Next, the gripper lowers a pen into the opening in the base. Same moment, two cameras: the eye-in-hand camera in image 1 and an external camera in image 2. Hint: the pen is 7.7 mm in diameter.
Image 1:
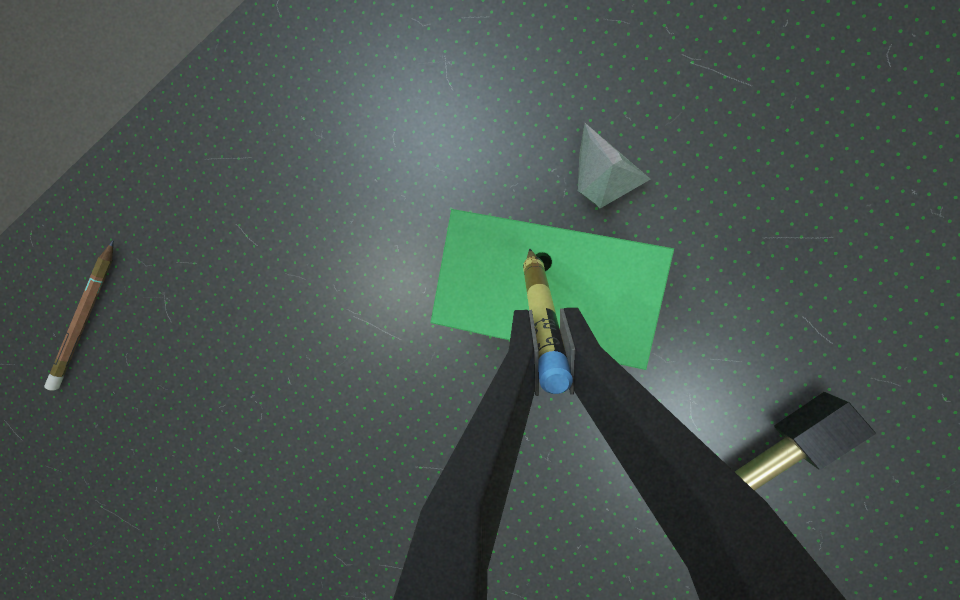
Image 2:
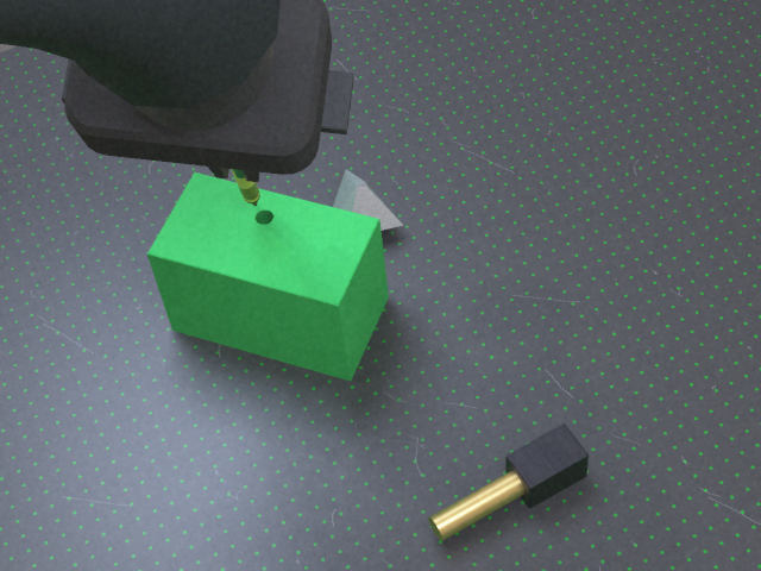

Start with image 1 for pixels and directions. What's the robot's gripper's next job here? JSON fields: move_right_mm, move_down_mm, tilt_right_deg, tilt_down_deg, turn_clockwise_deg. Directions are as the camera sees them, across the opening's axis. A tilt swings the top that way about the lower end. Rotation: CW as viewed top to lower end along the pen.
{"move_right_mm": 5.0, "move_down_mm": 5.2, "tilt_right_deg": -6, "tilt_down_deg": -24, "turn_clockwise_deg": 0}
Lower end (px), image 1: (530, 249)
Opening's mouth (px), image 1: (541, 262)
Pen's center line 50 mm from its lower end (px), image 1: (541, 305)
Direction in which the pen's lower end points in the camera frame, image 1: [0.03, -0.45, 0.89]
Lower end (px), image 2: (255, 205)
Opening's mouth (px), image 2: (264, 217)
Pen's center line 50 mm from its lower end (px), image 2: (243, 175)
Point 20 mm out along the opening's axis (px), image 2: (258, 188)
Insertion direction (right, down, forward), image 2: [0.07, 0.59, 0.81]
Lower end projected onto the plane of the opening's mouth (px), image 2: (256, 207)
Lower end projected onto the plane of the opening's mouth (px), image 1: (530, 249)
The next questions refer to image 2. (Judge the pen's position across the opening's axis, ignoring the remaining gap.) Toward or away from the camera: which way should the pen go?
Toward the camera
